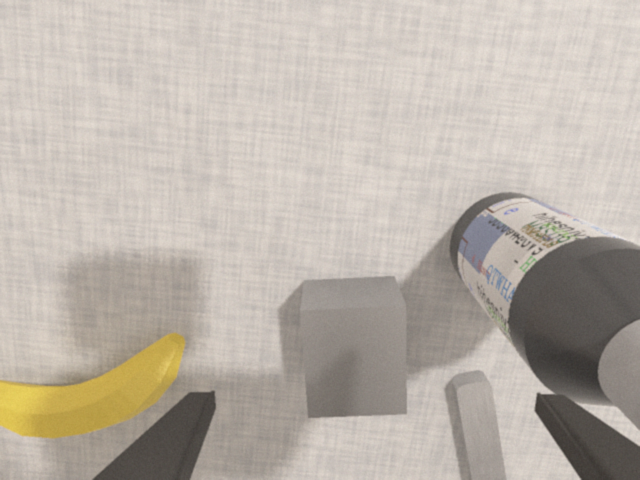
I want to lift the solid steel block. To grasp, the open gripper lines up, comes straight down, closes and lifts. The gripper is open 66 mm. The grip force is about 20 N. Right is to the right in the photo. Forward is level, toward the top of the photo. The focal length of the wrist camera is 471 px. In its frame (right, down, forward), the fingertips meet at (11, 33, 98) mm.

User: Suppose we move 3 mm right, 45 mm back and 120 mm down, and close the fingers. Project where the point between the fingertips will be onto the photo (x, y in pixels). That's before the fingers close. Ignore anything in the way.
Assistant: (354, 329)

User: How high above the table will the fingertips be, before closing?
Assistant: 10 mm

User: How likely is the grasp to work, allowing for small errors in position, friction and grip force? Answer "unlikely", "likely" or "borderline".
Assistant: likely

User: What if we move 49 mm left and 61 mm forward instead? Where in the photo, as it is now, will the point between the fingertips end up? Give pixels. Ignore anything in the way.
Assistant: (104, 90)
